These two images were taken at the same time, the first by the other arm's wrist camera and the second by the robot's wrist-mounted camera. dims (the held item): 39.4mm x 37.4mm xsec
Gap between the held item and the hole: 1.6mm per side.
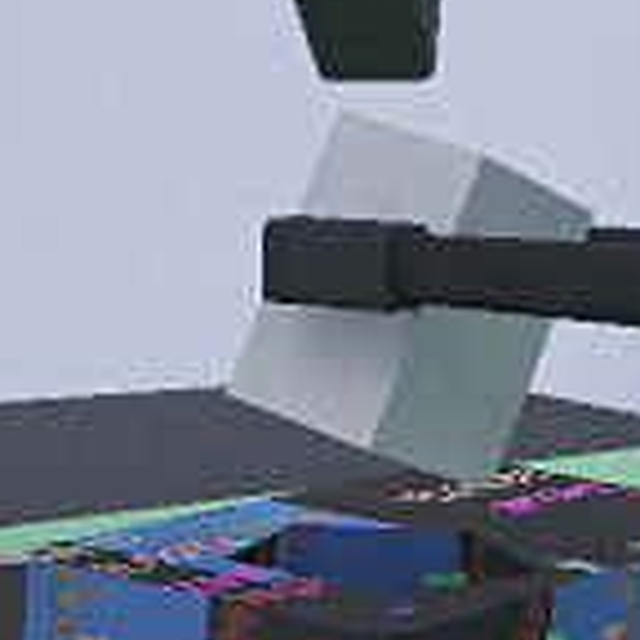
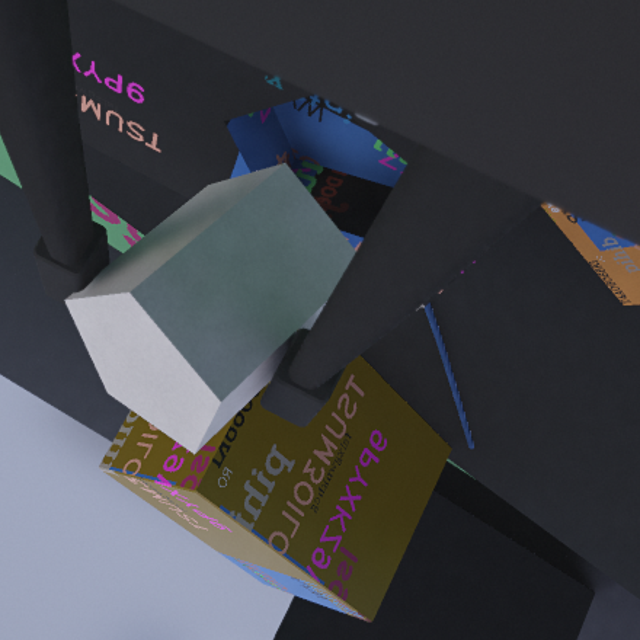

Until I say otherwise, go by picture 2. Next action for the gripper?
Swing the held item's back end 16 degrees right and 10 degrees away from the camera, pivoting on its leading end. Twist it 4 degrees clockwise, as seen from its back end. Move the held item 6.1 mm toward the camera. Then push it straight in.
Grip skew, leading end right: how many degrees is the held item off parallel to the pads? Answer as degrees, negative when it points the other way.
15
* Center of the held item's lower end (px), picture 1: (355, 439)
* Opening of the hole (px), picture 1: (382, 554)
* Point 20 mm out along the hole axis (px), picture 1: (392, 414)
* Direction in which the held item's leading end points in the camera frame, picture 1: [-0.35, 0.93, -0.12]
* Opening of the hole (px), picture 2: (322, 172)
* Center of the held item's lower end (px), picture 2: (281, 246)
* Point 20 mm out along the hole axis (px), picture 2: (278, 251)
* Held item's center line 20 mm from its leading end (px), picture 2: (218, 302)
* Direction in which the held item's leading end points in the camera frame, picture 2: [0.69, -0.63, 0.36]
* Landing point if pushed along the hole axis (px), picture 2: (314, 187)
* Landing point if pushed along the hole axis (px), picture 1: (347, 547)
